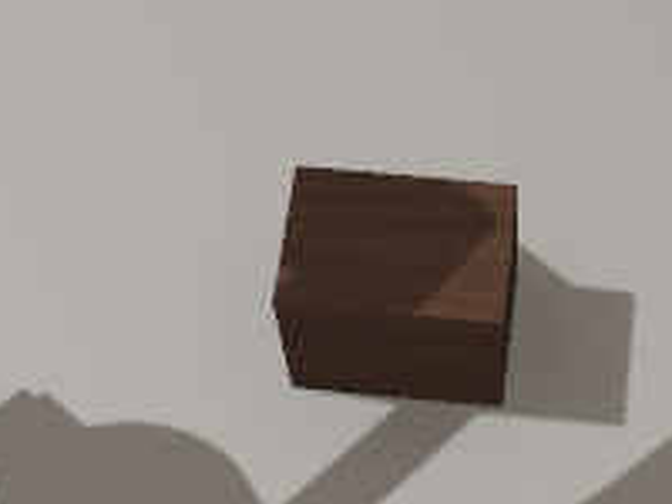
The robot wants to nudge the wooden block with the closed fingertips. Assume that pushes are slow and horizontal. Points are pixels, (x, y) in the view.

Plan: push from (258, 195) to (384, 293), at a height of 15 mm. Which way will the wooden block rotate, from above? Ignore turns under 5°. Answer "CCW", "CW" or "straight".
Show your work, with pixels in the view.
In the view, it goes mostly right.
The center of mass is at (401, 289). Projected to the push's height, it's at (403, 308).
The push's line passes through the center of mass.
Pushing right, through the center of mass, slides it with almost no turn.
Answer: straight
